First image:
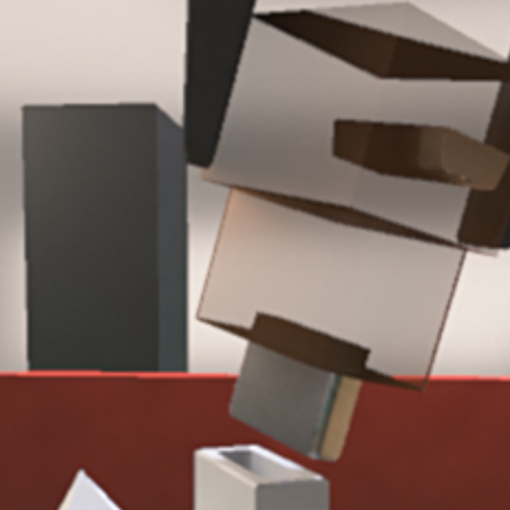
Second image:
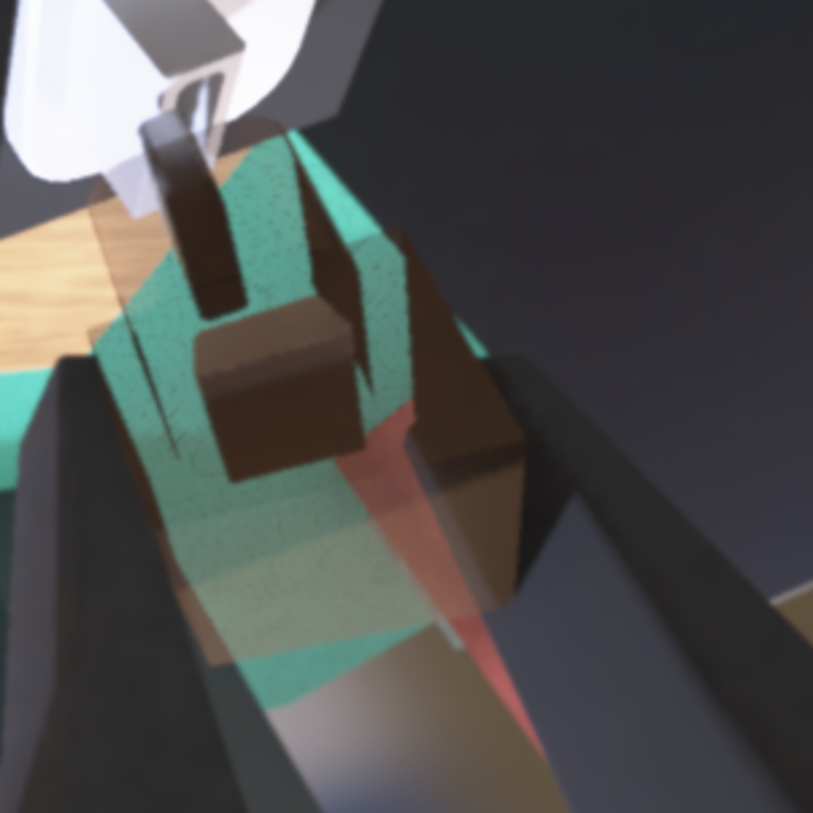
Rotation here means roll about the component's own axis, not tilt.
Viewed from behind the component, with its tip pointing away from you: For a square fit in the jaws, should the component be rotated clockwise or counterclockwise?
clockwise
